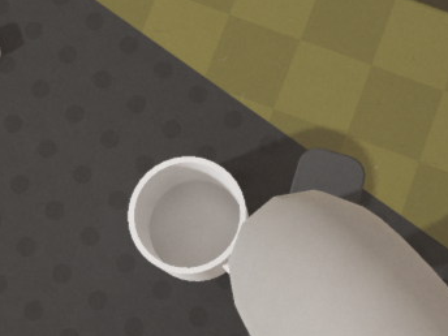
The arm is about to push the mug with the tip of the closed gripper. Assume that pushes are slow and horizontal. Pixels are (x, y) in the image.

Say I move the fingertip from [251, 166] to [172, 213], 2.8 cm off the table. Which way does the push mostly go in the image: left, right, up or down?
left

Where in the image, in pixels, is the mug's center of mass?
[199, 229]

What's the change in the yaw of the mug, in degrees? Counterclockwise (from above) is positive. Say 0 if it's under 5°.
49
